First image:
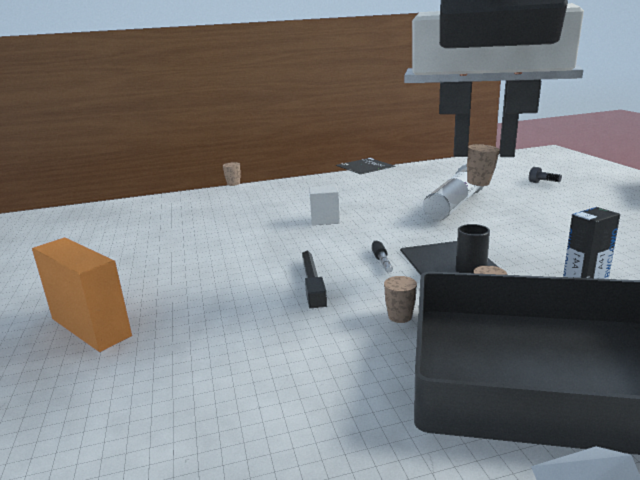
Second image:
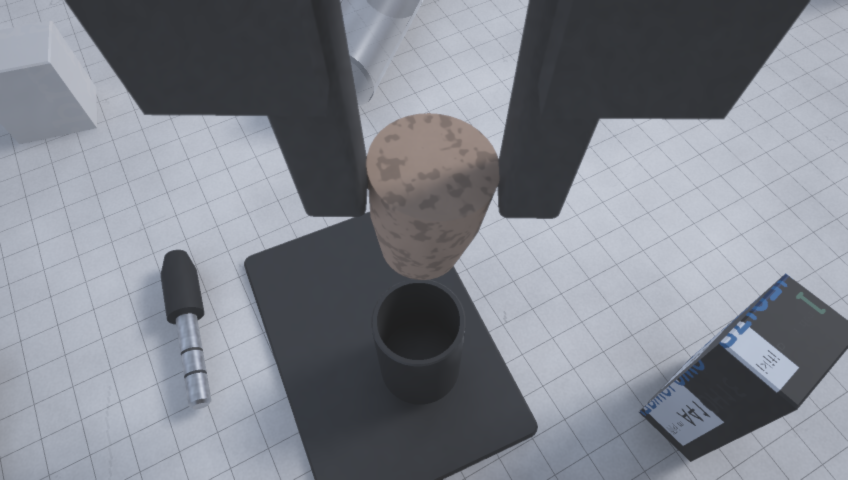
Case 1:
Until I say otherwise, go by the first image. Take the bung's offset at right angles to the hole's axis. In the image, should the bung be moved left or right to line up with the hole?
Left
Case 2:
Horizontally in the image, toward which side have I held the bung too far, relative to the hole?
The right.
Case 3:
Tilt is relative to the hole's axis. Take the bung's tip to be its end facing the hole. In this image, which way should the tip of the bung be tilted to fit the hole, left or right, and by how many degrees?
Right, 5 degrees
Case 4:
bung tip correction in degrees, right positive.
5
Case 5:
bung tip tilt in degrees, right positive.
-5
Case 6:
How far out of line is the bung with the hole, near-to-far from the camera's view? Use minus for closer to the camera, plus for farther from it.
+1 mm
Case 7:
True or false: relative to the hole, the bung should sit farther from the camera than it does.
False
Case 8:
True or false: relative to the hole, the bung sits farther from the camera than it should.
True
